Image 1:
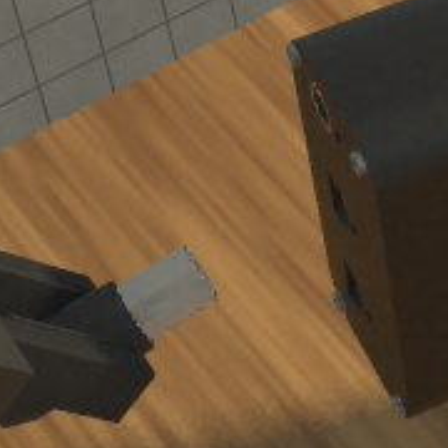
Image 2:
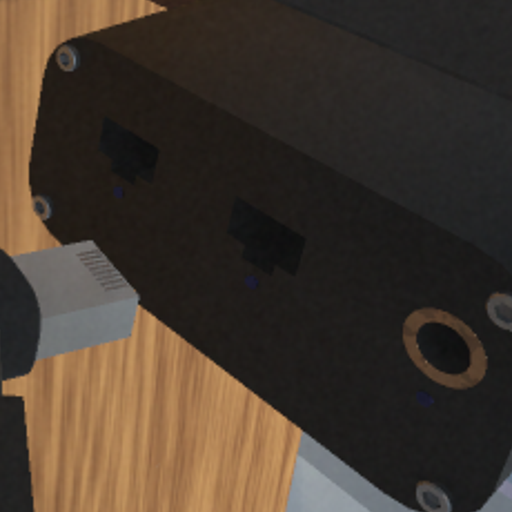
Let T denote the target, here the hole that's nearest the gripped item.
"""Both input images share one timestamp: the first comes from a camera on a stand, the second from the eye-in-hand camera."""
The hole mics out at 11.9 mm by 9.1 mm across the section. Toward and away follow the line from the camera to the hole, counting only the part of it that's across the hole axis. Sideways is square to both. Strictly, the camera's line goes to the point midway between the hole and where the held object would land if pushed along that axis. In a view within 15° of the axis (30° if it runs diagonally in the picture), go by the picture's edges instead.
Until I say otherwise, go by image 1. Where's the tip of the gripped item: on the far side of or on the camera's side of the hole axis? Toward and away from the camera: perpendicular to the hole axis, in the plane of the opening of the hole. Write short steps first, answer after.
Image 1: tip at [202, 272], hole at [337, 201]
Image 2: tip at [111, 286], hole at [264, 235]
Let g be the gap along the axis, d the offset away from image 1's camera, and s the offset downward in image 1
s ≈ 3.3 mm
In image 1 it looks 28.8 mm out along the axis: 0.98 g + 0.18 d = 28.8
In image 2 it looks -4.1 mm across the axis (down is positive): -0.99 d - 0.13 s = -4.1
Solving: g = 28.7 mm, d = 3.7 mm
So: Far side
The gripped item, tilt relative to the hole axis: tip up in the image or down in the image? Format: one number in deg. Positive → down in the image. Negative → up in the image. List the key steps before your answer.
Tip at [202, 272]
20 mm back along its center line: [111, 327]
If it were straight, that would be at [102, 311]
The difference has a component of 18.2 px down in the image
At about 5.24 px/mm, that's 18.2 / 5.24 = 3.5 mm
Its rear end leans asin(3.5 / 20) = 10° that way, so its tip points up in the image
So: -10
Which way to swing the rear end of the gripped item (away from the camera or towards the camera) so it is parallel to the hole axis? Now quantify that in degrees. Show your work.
If it were straight, the gripped item would be seen about 83° from end-on
It's seen about 95° from end-on
Its rear end leans 95 - 83 = 12° away from the camera, so its tip points towards the camera
So: Towards, 12°
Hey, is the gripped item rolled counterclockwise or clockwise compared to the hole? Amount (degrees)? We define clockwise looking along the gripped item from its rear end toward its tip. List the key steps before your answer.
Across its tip, its midline runs from [194, 257] to [210, 287]
Matched to the hole, that would run from [194, 257] to [210, 287]
So it's rolled about 0°
So: 0°
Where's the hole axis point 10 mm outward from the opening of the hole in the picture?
[289, 219]
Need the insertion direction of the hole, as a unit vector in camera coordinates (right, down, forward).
[0.87, -0.35, 0.34]
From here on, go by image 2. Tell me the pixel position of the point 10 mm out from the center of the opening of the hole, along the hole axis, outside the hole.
[225, 259]
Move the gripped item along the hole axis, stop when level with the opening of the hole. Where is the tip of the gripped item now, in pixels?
[236, 218]
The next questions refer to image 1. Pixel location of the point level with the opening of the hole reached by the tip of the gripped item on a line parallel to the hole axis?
[340, 218]
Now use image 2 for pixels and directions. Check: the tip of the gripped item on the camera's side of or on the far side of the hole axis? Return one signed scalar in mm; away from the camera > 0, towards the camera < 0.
2.9
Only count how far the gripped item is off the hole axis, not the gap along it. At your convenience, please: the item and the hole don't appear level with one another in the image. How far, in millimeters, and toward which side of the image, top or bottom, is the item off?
Toward the top, 4.0 mm
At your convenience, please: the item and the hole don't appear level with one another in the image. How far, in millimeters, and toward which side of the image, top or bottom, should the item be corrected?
Toward the bottom, 4.0 mm
